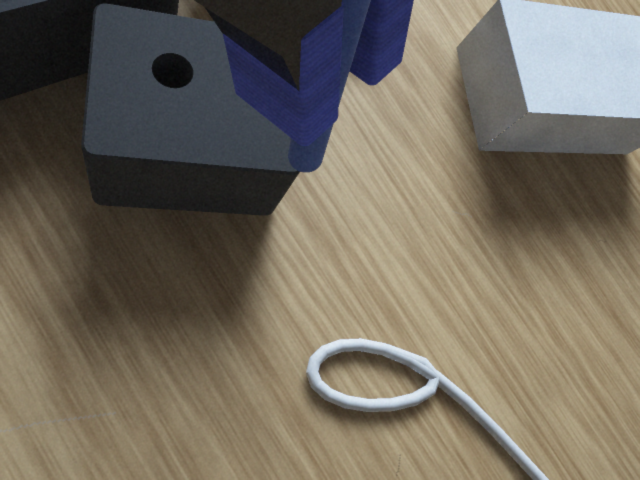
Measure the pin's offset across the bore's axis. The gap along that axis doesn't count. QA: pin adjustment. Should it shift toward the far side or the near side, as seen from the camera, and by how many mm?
Far side, 20.5 mm
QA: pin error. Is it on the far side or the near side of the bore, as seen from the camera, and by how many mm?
Near side, 20.5 mm
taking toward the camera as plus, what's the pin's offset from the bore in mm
+20.5 mm
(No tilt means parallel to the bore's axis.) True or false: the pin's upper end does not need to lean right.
false
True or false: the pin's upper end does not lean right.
true
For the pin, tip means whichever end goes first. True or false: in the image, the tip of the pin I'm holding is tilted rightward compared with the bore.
True
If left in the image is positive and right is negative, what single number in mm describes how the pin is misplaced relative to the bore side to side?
-38.7 mm
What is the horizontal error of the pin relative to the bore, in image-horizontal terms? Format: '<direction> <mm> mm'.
right 38.7 mm
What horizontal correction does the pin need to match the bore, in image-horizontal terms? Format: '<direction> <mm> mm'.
left 38.7 mm
